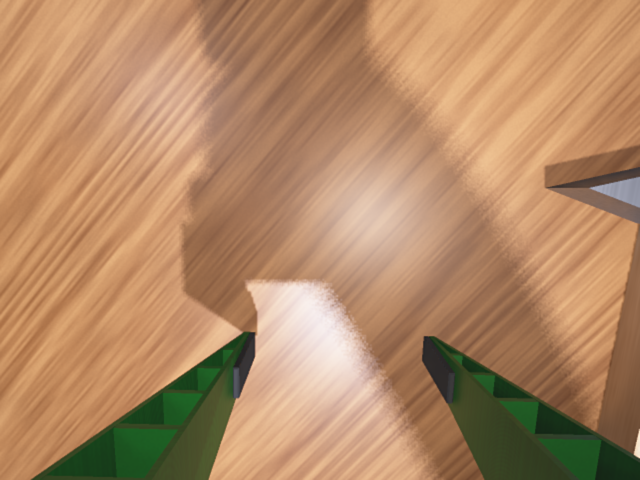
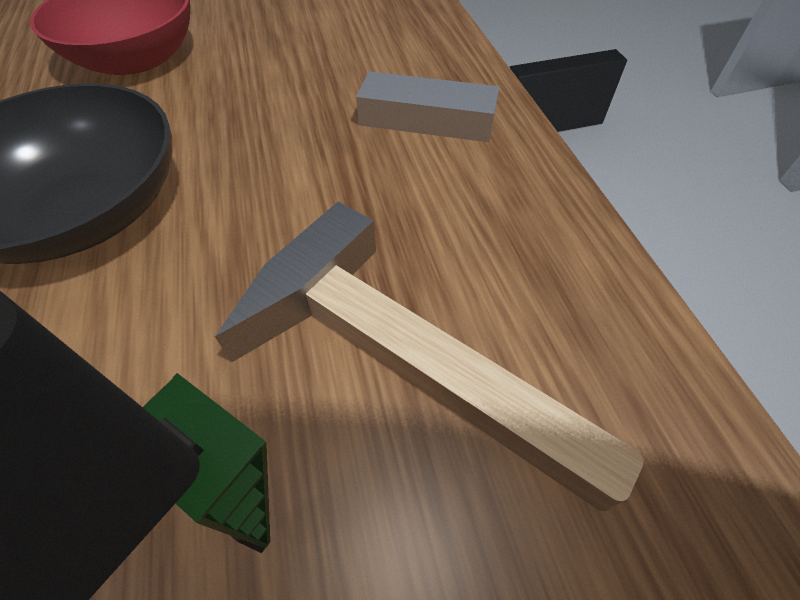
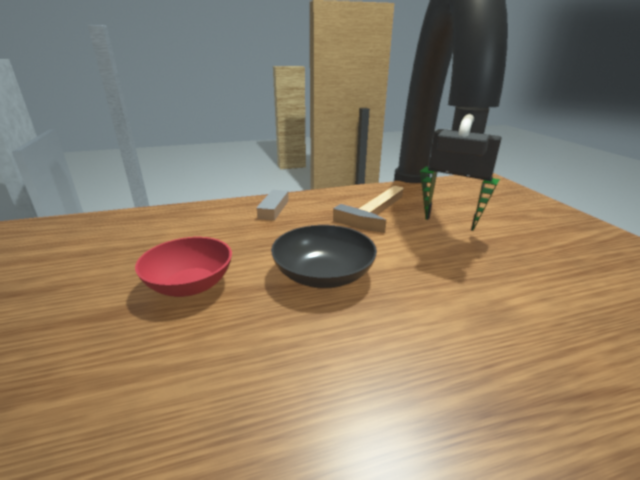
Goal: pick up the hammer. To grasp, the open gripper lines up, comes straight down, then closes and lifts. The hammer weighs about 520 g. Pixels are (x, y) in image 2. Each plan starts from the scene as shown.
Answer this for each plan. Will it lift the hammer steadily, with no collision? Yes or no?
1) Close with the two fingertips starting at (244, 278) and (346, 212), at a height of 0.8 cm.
No
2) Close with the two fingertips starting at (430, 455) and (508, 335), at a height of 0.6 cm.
No
